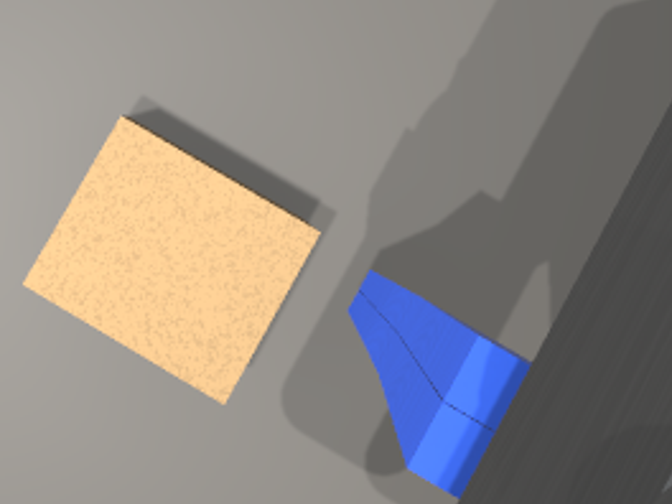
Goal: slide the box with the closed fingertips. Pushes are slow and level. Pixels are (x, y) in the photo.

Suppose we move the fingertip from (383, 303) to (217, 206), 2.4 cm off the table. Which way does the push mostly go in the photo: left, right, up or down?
left

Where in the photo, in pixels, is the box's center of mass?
(172, 248)

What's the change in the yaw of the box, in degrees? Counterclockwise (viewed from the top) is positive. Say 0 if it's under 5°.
22
